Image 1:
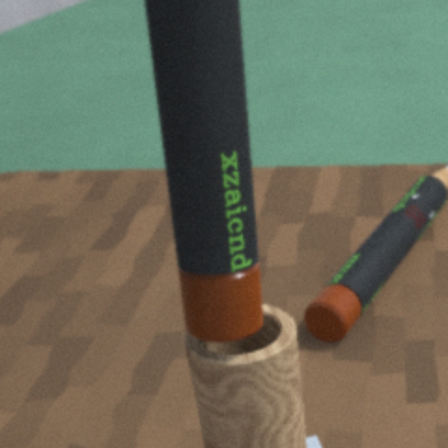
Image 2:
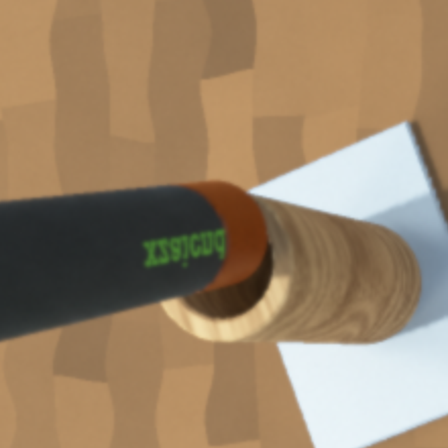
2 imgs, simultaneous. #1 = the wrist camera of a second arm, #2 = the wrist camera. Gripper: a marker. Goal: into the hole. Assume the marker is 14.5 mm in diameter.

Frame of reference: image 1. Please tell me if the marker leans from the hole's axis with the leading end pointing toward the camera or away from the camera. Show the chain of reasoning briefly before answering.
If it were straight, the marker would be seen about 58° from end-on
It's seen about 67° from end-on
Its back end leans 67 - 58 = 9° away from the camera, so its leading end points toward the camera
So: Toward
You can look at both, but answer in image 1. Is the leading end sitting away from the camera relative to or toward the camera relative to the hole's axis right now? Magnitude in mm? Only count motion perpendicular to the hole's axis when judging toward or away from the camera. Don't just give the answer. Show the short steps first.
Image 1: leading end at (225, 328), hole at (240, 330)
Image 2: leading end at (221, 232), hole at (221, 264)
Let g be the gap along the axis, d the offset away from image 1's camera, and s the offset to the right in image 1
s ≈ -2.7 mm
In image 1 it looks 0.7 mm out along the axis: 0.85 g + 0.53 d + 0.01 s = 0.7
In image 2 it looks -4.4 mm across the axis (down is positive): 0.92 d + 0.4 s = -4.4
Solving: g = 3.1 mm, d = -3.6 mm
So: Toward, 3.6 mm
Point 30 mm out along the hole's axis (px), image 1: (219, 181)
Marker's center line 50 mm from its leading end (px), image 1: (195, 35)
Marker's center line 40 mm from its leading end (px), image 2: (53, 261)
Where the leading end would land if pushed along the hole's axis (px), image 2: (232, 234)
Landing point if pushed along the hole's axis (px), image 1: (227, 342)
